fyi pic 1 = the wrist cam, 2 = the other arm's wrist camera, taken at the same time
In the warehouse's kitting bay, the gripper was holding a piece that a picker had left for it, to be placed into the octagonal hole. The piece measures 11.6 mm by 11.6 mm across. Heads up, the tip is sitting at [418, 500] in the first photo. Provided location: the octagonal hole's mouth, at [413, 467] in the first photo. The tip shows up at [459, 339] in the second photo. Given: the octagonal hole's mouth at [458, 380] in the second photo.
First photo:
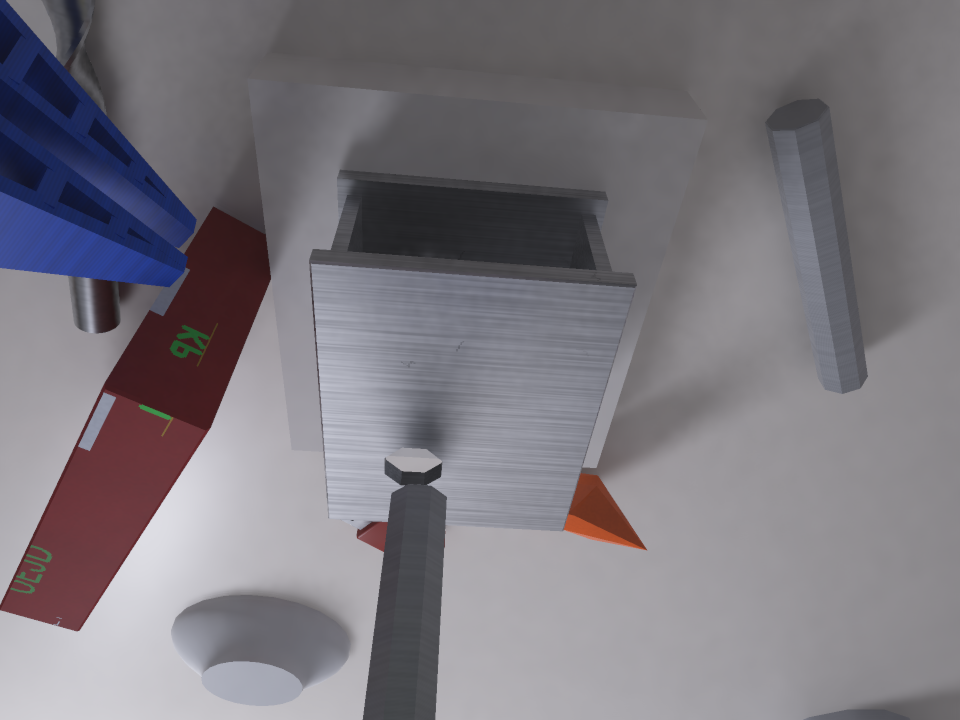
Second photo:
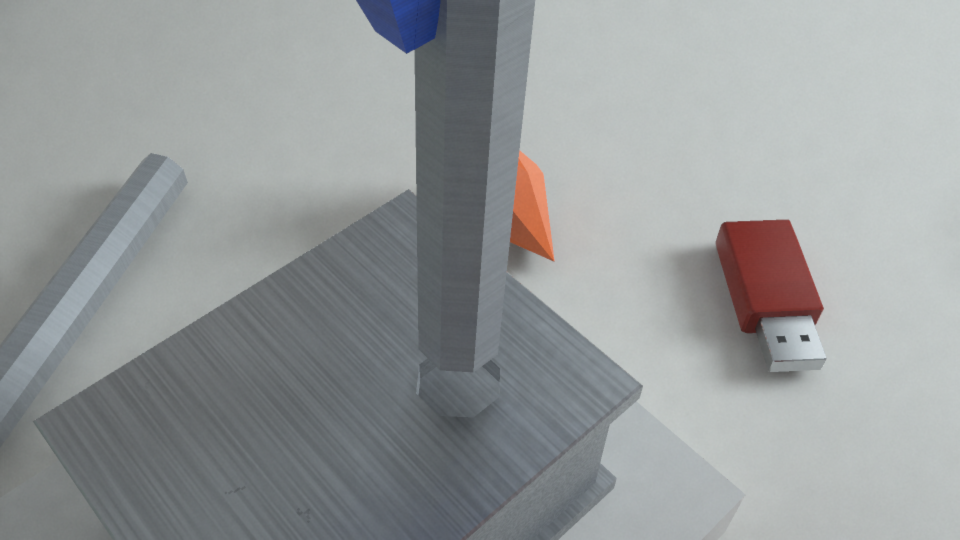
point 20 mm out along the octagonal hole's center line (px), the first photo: [406, 546]
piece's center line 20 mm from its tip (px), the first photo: [411, 588]
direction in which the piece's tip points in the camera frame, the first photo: [0.02, -0.67, 0.75]
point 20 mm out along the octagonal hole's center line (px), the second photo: [457, 301]
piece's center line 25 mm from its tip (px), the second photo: [464, 224]
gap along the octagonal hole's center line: 7 mm
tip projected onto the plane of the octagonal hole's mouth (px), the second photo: [459, 367]
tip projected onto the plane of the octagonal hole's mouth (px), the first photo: [420, 473]

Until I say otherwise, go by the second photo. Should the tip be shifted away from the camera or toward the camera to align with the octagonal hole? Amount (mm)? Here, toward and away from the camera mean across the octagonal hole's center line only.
2 mm toward

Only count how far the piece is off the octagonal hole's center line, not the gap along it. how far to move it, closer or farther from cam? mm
closer, 2 mm

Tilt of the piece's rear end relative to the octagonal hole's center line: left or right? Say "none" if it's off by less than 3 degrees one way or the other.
none

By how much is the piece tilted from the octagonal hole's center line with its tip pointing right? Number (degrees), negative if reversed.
-2.0
